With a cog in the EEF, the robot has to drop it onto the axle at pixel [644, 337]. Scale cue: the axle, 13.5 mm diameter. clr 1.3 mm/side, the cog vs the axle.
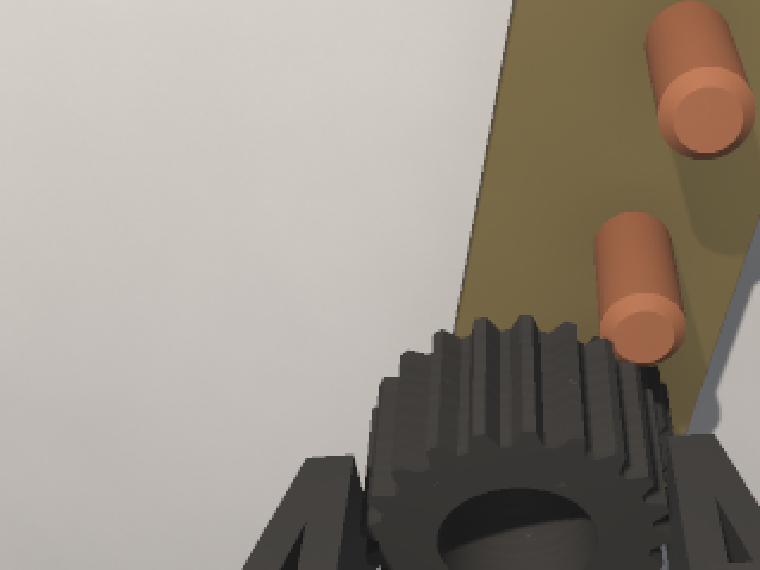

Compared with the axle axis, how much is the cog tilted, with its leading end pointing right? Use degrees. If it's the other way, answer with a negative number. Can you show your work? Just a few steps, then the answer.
Leading end at (515, 425)
10 mm back along its center line: (517, 492)
If it were straight, that would be at (514, 484)
The difference has a component of 1.8 px right
At about 9.68 px/mm, that's 1.8 / 9.68 = 0.2 mm
Its rear end leans asin(0.2 / 10) = 1° that way, so its leading end points left
Final answer: -1

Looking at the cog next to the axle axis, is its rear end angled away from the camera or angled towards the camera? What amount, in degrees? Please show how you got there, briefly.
Leading end at (515, 425)
10 mm back along its center line: (517, 492)
If it were straight, that would be at (514, 484)
The difference has a component of 8.3 px away from the camera
At about 7.35 px/mm, that's 8.3 / 7.35 = 1.1 mm
Its rear end leans asin(1.1 / 10) = 6° that way, so its leading end points towards the camera
Final answer: 6° away

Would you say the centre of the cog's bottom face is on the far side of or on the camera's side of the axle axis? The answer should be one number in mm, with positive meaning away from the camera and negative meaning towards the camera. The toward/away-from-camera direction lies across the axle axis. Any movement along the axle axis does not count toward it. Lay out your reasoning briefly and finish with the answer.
Leading end at (515, 425), axle at (644, 337)
Gap along the axis ≈ 48.1 mm
Pushed straight on, it lands at (521, 216)
Its miss has a component of 126.7 px towards the camera
Scale that way ≈ 5.89 px/mm
Offset = 126.7 / 5.89 = 21.5 mm
Final answer: -21.5
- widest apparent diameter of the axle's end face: 62 px
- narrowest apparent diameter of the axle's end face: 51 px
